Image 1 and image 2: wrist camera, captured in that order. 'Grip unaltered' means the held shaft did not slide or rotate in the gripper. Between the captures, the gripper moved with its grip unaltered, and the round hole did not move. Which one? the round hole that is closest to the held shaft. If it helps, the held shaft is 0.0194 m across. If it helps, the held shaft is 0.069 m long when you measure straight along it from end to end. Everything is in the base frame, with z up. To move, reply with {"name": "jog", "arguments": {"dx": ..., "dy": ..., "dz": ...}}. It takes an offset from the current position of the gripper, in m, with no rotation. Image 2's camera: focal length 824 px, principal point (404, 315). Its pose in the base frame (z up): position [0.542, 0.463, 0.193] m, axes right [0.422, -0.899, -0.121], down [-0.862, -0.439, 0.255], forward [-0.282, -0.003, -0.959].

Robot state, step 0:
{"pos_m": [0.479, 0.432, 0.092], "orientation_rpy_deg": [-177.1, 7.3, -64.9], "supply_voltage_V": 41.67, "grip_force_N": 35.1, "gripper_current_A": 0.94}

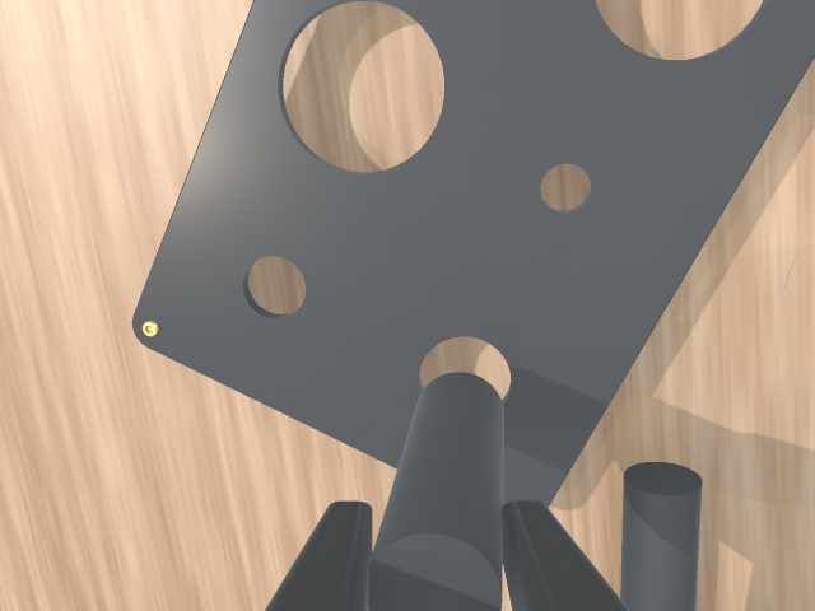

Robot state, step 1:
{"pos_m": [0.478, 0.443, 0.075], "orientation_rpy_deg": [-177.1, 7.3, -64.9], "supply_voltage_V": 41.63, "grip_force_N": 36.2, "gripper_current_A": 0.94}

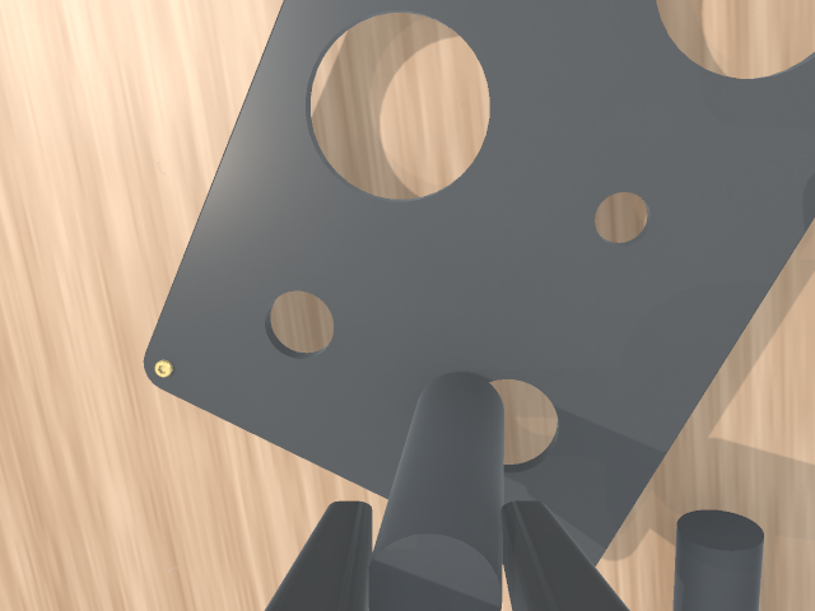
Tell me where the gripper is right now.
[0.478, 0.443, 0.075]
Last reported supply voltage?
41.63 V
